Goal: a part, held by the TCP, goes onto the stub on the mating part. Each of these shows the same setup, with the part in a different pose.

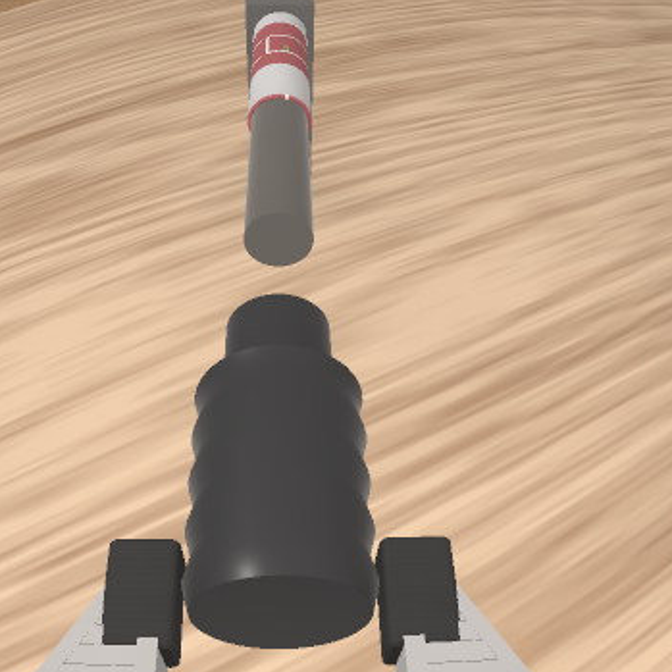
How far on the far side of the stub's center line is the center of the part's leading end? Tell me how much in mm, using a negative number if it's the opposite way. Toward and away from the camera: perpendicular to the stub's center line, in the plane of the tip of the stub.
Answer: 0
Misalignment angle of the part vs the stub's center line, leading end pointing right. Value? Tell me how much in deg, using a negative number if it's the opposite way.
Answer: -1

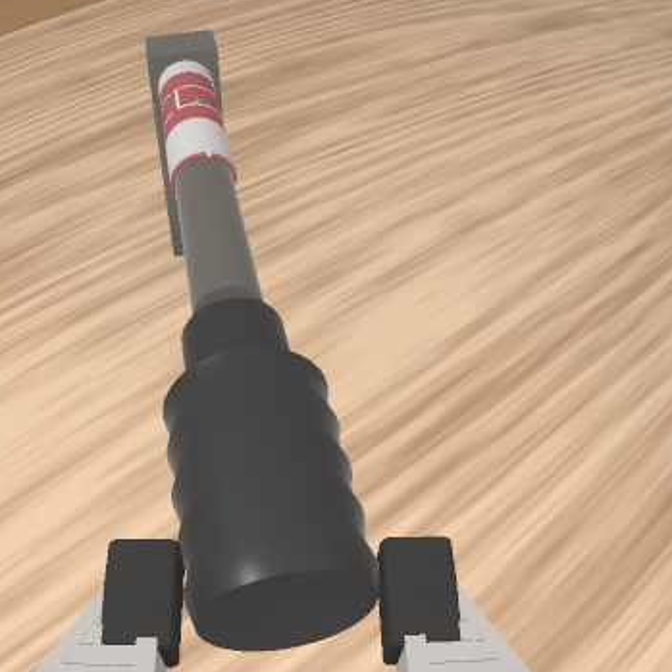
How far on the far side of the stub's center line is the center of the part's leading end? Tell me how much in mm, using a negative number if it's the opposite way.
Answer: -6
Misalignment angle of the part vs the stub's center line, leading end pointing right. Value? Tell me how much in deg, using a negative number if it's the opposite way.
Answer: 0

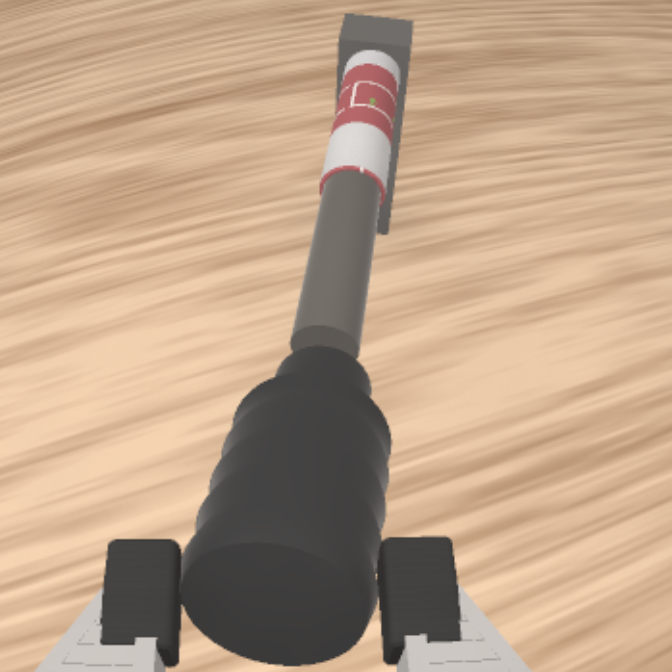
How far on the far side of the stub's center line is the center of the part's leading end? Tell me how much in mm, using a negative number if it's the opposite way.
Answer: -4

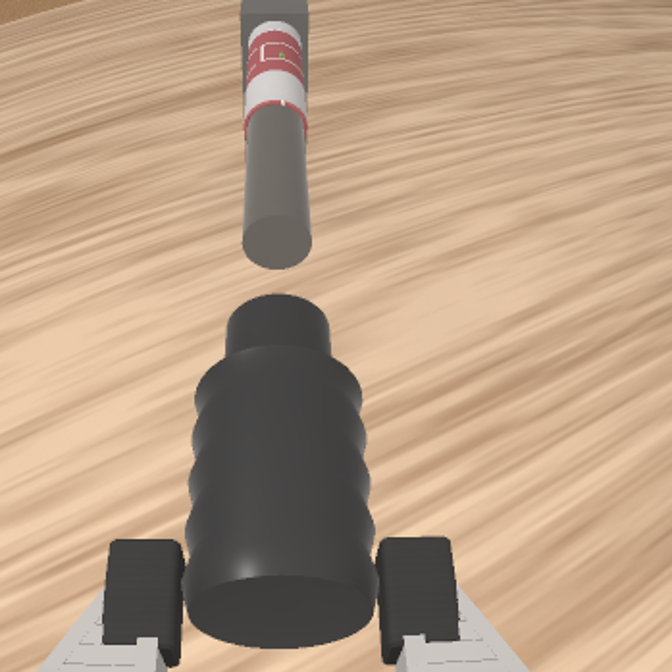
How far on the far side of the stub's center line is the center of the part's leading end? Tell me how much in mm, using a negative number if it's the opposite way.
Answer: 0
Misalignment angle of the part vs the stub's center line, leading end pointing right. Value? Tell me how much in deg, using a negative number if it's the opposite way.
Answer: 0

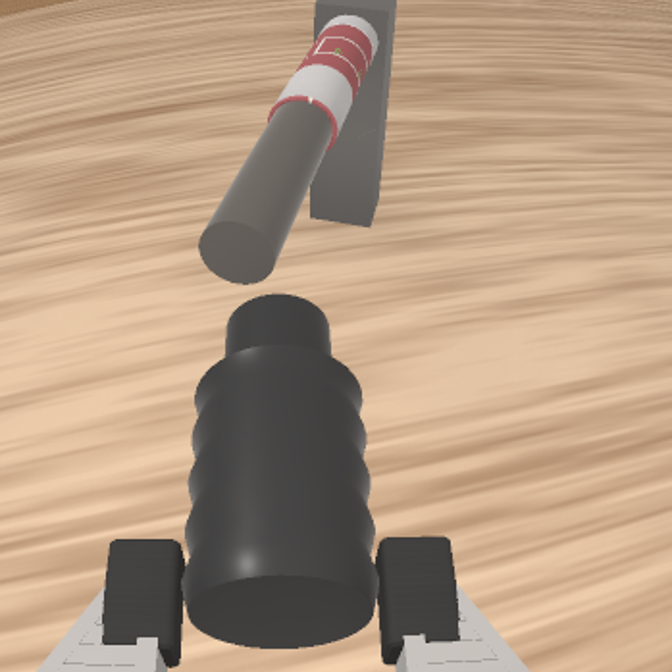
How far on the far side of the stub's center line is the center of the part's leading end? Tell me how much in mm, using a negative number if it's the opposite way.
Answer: 7
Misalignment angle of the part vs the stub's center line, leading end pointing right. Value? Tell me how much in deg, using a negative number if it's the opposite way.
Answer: -15

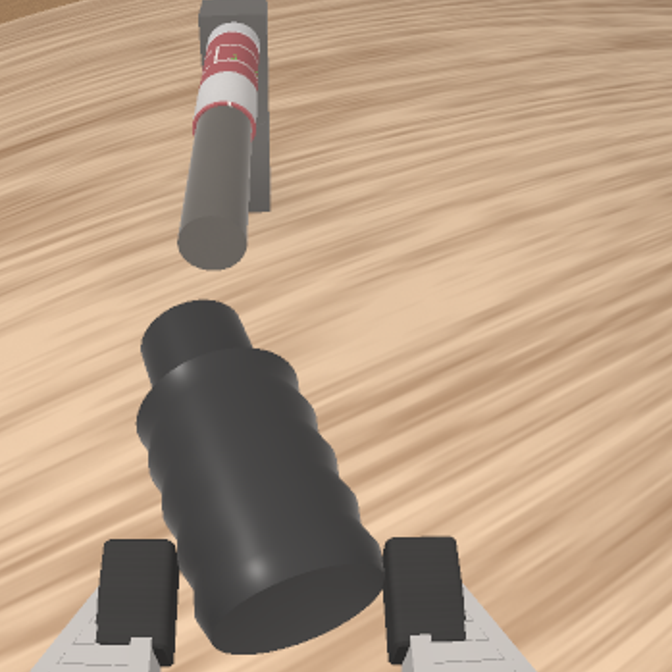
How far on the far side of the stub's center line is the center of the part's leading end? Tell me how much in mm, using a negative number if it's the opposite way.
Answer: 0
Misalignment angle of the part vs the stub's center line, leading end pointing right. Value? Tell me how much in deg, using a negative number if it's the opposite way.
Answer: -19
